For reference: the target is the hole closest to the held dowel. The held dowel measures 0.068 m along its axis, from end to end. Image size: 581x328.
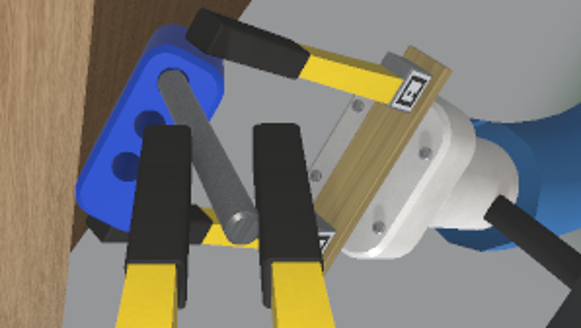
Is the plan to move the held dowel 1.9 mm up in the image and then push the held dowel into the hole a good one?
Not yet. That move goes the wrong way. Swing the held dowel's rear end 14 degrees left and 10 degrees up in the image, pivoting on its tip. Move the held dowel 1.9 mm down in the image. Then push it straight in.
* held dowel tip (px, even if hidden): [171, 81]
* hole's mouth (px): [173, 82]
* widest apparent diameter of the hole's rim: 33 px
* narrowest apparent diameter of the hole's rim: 31 px
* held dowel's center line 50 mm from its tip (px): [220, 180]
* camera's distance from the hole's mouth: 21.8 cm
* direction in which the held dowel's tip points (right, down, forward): [-0.24, -0.39, 0.89]
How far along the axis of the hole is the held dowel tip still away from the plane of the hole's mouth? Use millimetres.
Hard to tell when looking along the axis: probably 0 to 20 mm. A side view would settle it.
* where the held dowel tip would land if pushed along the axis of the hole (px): [172, 75]
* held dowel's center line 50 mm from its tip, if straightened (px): [157, 143]
